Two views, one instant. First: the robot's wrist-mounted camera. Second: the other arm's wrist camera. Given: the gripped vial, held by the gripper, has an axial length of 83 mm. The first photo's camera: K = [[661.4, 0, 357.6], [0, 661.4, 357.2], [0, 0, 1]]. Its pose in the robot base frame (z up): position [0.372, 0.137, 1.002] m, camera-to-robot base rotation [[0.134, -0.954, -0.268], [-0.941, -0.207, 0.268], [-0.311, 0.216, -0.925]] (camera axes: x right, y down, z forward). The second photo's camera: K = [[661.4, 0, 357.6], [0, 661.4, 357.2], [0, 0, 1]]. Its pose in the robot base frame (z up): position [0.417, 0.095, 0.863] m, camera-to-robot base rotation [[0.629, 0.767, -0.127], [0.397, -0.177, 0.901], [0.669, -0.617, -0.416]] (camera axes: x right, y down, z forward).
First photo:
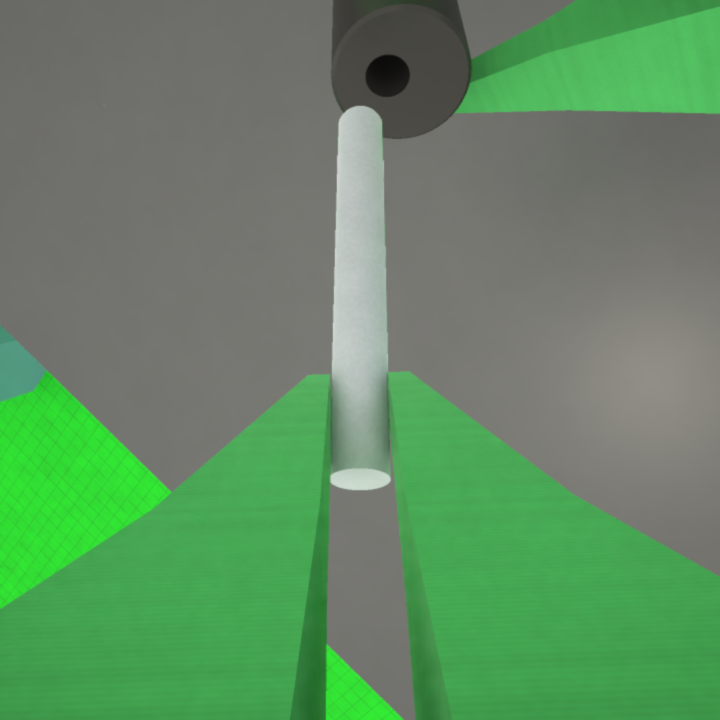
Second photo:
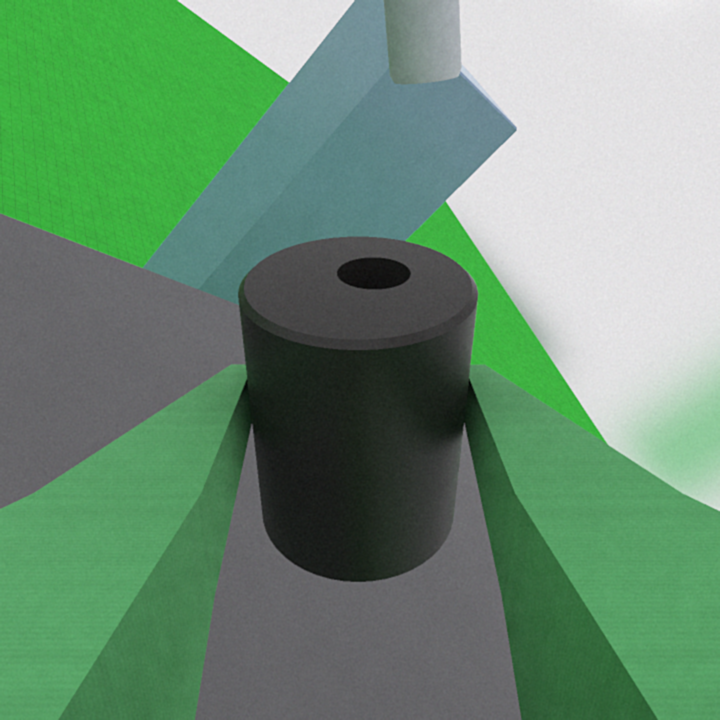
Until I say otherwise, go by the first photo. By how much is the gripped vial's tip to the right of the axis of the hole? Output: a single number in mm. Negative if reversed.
-6.9

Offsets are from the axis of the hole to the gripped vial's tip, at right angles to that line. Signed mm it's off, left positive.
6.9 mm

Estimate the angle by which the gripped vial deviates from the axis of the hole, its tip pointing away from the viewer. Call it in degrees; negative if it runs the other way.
-8

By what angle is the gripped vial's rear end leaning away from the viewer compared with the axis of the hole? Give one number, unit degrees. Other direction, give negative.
8

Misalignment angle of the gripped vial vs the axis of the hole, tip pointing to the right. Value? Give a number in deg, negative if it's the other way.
1

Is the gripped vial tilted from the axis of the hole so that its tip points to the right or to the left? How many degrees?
right, 1°

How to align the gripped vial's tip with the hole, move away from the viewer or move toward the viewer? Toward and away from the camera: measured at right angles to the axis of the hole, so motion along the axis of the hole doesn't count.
away

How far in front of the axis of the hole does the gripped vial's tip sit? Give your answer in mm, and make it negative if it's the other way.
4.2
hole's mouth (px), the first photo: [387, 76]
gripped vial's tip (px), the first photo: [360, 122]
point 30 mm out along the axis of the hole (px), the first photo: [393, 145]
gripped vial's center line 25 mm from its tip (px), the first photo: [360, 206]
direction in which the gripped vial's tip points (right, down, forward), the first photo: [0.00, -0.86, 0.51]
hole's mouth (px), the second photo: [373, 272]
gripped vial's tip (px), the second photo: [426, 79]
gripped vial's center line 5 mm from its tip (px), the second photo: [423, 38]
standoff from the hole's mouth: 26.6 mm
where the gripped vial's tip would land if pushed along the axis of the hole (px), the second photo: [416, 260]
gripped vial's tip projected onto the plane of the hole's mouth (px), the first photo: [358, 62]

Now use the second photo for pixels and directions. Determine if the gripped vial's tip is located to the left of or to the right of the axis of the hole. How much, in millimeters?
right, 6.5 mm

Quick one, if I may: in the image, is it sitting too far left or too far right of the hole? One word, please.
right

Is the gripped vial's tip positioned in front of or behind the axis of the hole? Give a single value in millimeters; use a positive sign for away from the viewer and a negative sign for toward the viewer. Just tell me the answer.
4.8

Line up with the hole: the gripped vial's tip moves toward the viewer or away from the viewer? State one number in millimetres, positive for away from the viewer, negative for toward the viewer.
-4.8
